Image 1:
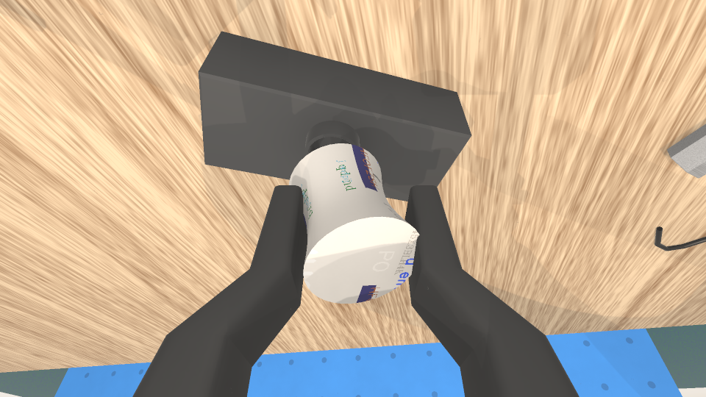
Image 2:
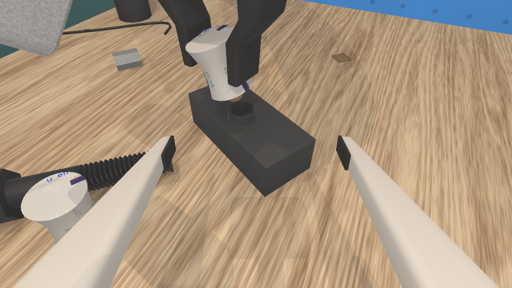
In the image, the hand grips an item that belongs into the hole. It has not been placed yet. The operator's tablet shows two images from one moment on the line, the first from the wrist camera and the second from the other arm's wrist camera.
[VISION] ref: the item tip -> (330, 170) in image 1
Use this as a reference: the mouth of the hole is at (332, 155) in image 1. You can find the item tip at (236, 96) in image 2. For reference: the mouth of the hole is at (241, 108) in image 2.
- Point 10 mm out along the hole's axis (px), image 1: (330, 173)
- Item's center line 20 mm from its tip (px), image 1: (343, 204)
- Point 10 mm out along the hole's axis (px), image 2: (241, 97)
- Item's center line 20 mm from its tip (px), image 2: (225, 73)
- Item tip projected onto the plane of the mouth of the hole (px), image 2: (236, 111)
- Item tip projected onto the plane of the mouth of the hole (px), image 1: (332, 145)
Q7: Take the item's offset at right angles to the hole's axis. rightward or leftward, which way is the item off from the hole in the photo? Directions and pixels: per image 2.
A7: leftward
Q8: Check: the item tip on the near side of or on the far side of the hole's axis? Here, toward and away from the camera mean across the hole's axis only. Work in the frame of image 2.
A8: Near side
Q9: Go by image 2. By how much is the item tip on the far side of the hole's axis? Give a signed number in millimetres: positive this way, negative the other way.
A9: -3.8
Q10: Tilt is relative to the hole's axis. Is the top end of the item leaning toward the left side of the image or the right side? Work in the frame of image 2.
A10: Left side
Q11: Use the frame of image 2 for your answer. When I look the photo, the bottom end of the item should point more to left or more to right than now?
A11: left
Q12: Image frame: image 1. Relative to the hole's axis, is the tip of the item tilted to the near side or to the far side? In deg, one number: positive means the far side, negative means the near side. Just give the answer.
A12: +13
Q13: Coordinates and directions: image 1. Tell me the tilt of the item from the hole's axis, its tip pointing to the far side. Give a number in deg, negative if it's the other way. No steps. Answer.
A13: +13
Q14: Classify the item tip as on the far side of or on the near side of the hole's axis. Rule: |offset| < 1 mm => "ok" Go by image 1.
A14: Near side
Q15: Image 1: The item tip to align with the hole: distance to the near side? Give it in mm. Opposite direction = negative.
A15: -5.4
